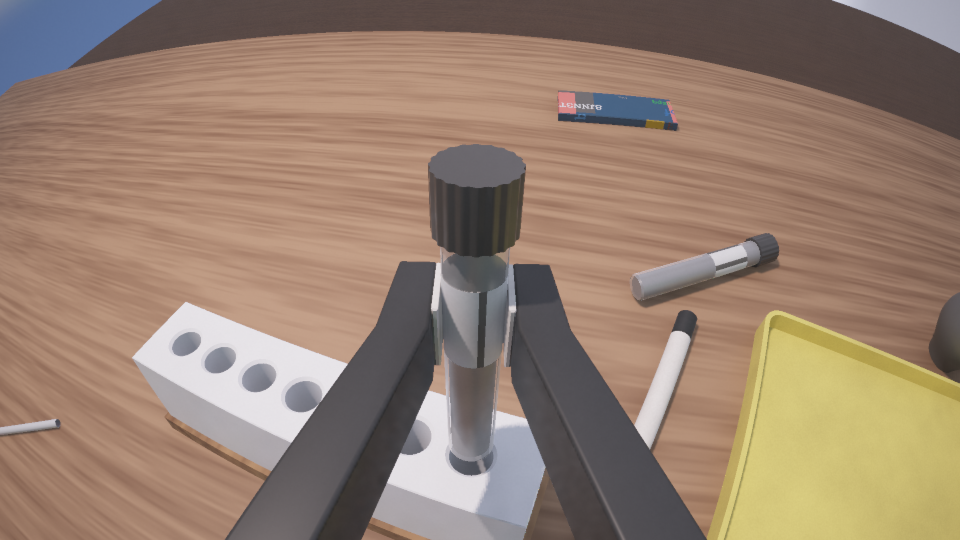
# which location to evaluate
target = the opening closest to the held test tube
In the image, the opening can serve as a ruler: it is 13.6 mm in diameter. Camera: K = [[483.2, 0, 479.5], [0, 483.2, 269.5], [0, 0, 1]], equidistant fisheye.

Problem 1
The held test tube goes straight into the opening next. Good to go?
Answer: Yes. It's lined up and straight, so slide it straight in.
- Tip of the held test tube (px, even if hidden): [471, 443]
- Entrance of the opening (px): [471, 454]
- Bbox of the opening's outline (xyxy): [448, 435, 493, 474]
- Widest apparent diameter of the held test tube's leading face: 40 px
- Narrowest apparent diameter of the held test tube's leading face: 34 px
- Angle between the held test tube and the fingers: 90°
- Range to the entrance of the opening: 15.0 cm
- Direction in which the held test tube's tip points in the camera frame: [-0.02, 0.77, 0.63]
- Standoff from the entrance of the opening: 6.9 mm
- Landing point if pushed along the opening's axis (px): [470, 454]
